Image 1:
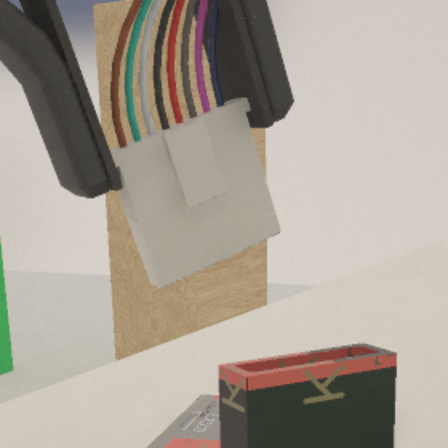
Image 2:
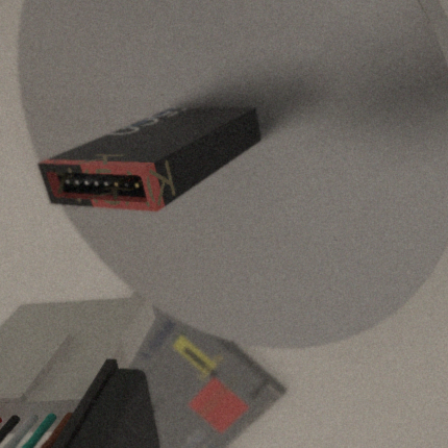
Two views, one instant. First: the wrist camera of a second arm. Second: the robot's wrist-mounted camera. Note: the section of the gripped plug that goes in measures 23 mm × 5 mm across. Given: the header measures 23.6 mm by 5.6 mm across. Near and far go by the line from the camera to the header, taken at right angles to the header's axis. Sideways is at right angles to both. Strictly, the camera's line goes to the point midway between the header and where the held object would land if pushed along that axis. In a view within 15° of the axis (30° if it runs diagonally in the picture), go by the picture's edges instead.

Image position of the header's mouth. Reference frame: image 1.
(308, 358)
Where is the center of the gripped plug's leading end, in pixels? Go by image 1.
(217, 258)
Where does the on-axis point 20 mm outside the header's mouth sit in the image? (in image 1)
(308, 227)
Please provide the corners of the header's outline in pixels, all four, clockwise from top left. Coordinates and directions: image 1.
(233, 365), (360, 345), (381, 352), (250, 372)
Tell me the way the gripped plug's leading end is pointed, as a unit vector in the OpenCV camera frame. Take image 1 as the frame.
[0.33, 0.86, 0.40]
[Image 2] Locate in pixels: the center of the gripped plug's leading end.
(88, 310)
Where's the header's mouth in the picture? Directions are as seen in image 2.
(95, 186)
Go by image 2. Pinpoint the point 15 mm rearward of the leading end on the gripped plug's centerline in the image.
(37, 378)
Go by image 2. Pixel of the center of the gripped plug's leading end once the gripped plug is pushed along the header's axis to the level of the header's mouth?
(144, 266)
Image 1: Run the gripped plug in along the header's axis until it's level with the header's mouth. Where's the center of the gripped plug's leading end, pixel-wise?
(219, 344)
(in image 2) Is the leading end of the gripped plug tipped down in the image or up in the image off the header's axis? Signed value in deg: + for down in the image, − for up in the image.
-10
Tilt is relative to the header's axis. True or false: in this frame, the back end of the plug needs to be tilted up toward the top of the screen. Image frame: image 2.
True
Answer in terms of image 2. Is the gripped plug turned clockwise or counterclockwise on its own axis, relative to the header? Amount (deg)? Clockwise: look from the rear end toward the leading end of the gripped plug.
1 degree clockwise
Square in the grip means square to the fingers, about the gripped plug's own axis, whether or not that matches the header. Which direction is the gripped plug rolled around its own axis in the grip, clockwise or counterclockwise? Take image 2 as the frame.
counterclockwise
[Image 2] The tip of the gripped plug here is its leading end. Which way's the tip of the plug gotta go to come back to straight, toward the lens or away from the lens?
Toward
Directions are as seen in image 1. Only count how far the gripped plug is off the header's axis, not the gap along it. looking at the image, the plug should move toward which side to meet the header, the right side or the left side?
the right side
